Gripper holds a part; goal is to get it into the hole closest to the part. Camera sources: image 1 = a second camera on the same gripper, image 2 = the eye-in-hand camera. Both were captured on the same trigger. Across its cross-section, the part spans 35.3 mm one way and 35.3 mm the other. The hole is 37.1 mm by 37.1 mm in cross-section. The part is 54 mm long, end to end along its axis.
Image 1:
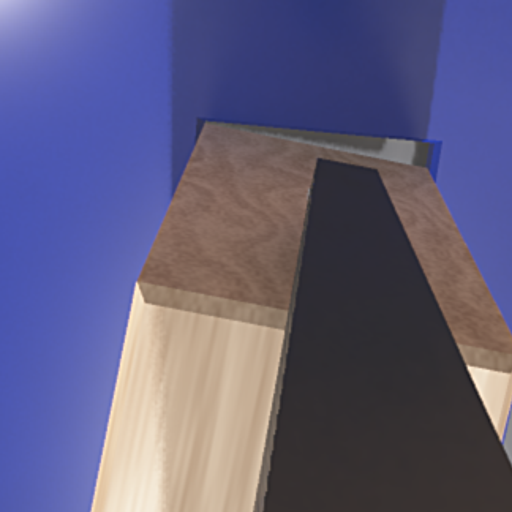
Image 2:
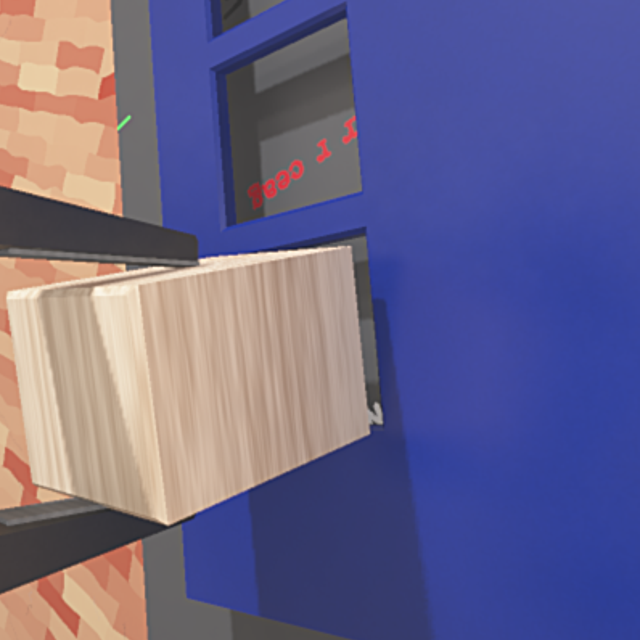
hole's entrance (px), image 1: (307, 236)
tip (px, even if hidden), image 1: (293, 249)
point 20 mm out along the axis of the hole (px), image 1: (307, 318)
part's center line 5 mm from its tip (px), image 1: (293, 263)
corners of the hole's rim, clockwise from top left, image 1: (202, 123), (435, 145), (403, 340), (188, 321)
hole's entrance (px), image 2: (295, 336)
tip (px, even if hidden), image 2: (289, 338)
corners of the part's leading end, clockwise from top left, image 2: (220, 261), (349, 252), (367, 425), (238, 409)
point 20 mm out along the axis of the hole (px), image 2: (227, 336)
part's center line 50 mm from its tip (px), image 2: (95, 393)
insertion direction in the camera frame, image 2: [0.78, 0.01, 0.63]
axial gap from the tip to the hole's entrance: 5 mm
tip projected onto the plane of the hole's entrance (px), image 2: (303, 337)
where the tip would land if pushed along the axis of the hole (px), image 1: (294, 232)

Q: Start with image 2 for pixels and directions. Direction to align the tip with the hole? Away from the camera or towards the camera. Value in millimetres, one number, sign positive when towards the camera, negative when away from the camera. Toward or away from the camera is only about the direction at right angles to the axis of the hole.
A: -2

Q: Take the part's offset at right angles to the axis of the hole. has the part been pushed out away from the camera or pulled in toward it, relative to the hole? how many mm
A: pulled in toward the camera, 2 mm

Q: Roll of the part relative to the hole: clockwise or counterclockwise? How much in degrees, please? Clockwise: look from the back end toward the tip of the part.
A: clockwise, 6.0°

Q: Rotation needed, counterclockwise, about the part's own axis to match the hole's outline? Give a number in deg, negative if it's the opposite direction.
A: 6.0

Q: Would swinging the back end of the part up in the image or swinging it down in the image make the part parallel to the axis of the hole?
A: up

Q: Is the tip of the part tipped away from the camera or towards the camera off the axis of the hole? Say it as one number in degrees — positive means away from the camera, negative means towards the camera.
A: 1.0

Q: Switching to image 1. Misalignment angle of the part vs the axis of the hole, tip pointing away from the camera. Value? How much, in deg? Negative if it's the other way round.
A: 9.9

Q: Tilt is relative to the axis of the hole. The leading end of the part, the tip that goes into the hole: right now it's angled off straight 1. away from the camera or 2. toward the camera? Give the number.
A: 1
